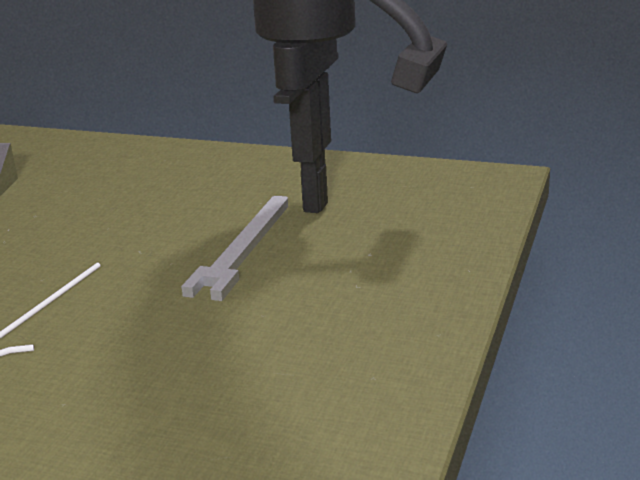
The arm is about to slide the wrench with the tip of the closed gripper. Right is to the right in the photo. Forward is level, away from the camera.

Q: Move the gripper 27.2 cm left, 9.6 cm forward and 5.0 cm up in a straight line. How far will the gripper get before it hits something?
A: About 1.8 cm
